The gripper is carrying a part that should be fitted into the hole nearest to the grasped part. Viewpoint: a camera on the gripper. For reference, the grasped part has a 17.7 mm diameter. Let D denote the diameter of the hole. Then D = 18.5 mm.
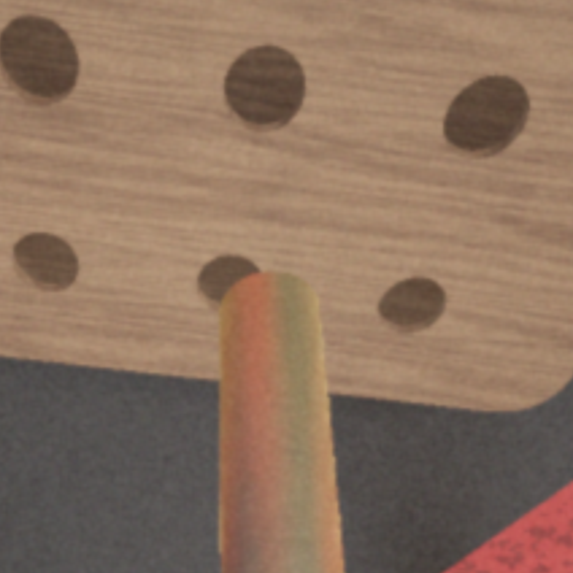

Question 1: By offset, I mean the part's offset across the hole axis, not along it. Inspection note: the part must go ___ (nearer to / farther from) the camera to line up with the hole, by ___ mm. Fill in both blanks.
Nearer to, 2.8 mm

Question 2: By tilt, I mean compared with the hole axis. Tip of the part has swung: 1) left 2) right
1

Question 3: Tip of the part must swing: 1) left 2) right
2

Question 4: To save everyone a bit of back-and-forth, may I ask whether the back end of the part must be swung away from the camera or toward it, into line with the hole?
Toward

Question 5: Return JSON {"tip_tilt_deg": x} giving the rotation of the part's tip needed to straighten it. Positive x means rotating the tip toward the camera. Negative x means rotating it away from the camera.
{"tip_tilt_deg": -4}

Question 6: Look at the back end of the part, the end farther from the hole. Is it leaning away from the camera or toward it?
Away
